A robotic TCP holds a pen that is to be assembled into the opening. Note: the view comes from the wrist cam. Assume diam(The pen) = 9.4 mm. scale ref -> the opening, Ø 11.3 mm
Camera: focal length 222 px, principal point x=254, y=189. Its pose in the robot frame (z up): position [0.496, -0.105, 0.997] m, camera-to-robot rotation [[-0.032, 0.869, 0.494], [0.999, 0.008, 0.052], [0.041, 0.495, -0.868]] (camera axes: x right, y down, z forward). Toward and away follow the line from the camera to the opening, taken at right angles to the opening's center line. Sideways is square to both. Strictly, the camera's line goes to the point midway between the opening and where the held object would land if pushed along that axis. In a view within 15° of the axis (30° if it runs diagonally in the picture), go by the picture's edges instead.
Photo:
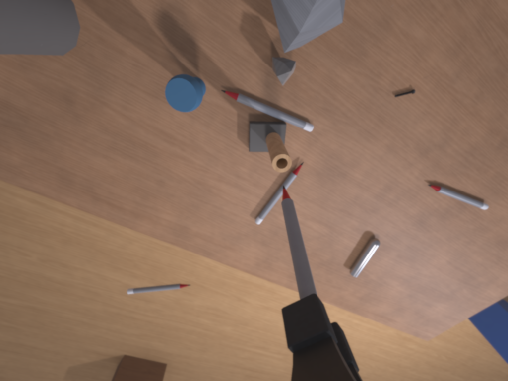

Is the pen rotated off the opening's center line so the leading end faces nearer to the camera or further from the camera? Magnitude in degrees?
11 deg nearer
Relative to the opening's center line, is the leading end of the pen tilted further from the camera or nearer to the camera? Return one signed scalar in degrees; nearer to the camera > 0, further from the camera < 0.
11
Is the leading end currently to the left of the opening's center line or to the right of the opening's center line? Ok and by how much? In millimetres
5 mm left
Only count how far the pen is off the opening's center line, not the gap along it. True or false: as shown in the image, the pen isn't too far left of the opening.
False
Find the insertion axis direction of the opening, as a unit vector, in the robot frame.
[0.00, 0.00, -1.00]
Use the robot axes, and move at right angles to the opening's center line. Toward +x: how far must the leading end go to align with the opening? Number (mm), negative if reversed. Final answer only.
-4
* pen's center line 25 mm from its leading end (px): x=288, y=207
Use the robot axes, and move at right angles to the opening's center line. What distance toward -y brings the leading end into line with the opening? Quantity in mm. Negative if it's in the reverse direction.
-4
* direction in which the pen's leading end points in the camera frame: [-0.05, -0.65, 0.76]
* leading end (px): x=283, y=185
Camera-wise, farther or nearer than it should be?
Farther
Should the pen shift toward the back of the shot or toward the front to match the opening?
Toward the front
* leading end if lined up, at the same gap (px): x=288, y=181
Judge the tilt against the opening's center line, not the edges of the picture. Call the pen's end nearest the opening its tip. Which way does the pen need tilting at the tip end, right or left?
Left
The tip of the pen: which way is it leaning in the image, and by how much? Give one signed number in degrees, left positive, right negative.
-4°
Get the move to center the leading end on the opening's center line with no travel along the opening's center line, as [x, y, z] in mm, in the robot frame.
[-3.6, 4.2, 0.0]
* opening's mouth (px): x=281, y=163
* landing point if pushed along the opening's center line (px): x=277, y=166
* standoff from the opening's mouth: 39 mm
